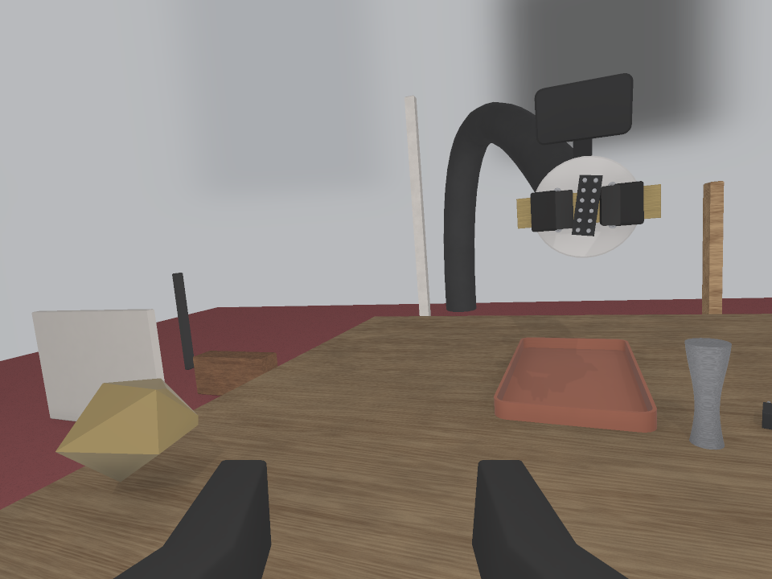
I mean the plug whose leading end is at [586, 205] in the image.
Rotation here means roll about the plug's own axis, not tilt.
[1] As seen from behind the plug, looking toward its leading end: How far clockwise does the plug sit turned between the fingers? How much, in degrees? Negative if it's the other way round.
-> -8.6
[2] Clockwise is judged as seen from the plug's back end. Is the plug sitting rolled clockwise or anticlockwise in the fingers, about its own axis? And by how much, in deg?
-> anticlockwise, 8.6°
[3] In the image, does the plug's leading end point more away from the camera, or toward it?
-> toward
